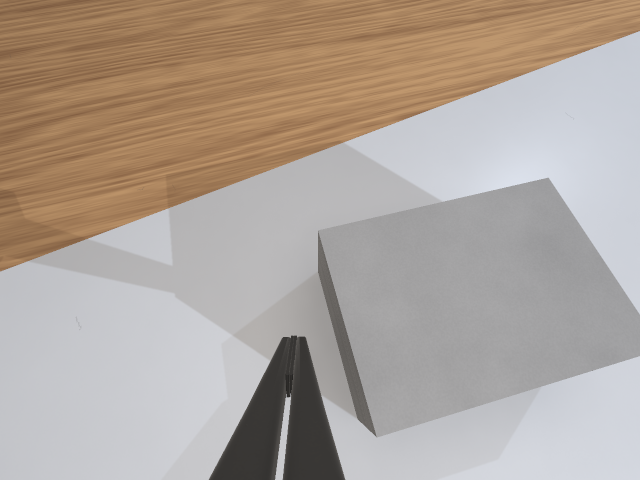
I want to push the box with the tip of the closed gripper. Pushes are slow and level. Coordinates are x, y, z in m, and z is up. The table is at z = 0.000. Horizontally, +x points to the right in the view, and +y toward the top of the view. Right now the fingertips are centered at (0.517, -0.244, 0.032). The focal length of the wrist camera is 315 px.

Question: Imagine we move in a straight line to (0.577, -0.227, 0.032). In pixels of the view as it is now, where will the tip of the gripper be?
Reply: (422, 308)

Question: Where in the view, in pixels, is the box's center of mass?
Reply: (450, 301)

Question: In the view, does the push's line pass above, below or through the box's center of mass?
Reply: Through it

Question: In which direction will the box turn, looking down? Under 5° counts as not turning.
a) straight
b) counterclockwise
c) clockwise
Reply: a
